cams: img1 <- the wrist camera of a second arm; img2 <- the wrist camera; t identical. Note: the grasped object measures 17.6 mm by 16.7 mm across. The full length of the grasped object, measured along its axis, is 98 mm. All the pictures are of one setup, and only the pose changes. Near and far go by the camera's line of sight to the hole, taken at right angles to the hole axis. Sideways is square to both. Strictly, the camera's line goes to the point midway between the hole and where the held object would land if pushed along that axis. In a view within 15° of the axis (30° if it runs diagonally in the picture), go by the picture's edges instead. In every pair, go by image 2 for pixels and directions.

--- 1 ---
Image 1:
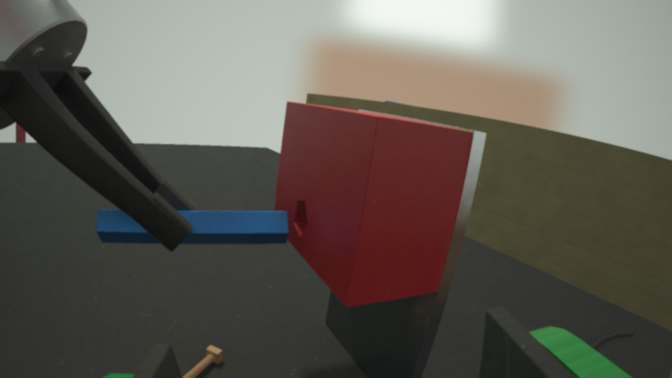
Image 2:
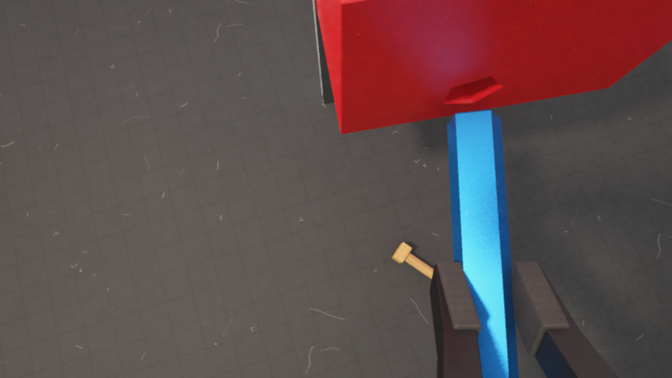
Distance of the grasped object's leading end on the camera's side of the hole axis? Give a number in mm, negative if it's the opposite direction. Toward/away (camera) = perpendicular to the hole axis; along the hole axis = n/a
-4.5

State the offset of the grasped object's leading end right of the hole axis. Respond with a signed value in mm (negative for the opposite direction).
-1.7
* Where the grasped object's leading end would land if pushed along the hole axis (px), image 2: (468, 98)
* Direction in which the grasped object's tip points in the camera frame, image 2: [-0.01, -0.99, 0.16]
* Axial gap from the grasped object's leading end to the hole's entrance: 7.2 mm

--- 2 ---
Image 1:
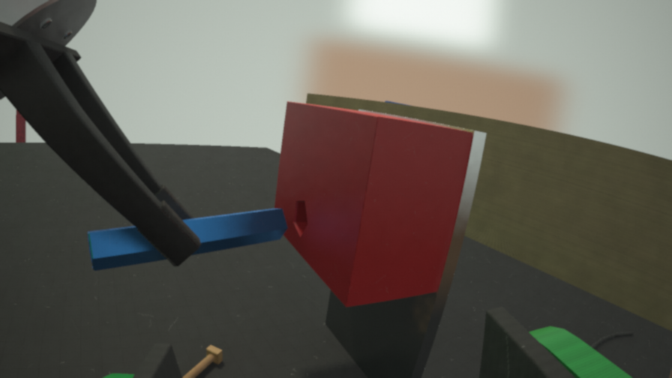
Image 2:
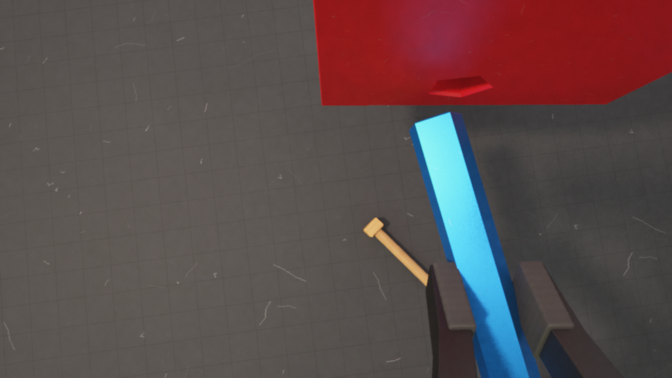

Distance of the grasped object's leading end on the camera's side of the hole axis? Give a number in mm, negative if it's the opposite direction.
-3.5

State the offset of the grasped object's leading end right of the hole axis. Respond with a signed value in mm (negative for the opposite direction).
-8.3

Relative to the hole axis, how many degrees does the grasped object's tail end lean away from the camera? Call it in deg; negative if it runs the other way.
6
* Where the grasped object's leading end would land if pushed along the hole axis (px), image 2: (432, 93)
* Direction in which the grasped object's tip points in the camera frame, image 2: [-0.27, -0.96, 0.07]
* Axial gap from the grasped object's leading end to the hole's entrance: 8.9 mm

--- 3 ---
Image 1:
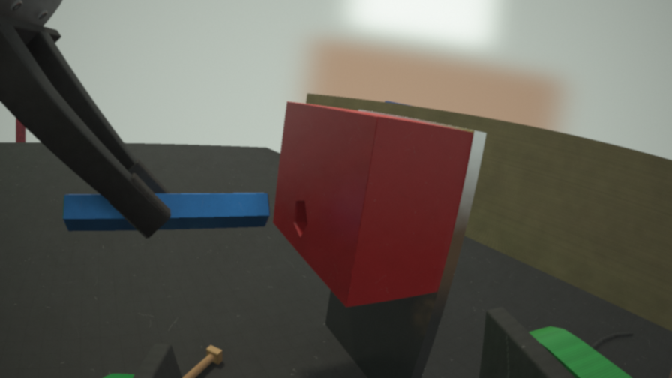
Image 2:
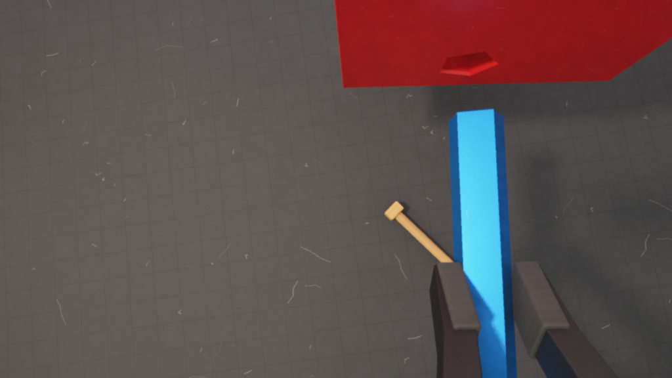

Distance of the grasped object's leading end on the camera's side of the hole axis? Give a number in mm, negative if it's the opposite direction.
4.6

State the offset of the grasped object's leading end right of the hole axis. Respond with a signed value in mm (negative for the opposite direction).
1.7

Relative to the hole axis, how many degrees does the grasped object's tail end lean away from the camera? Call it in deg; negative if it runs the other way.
2
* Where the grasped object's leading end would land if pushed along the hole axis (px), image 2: (472, 58)
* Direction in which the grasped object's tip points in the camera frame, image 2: [-0.01, -0.99, 0.11]
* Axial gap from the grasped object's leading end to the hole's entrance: 19.5 mm
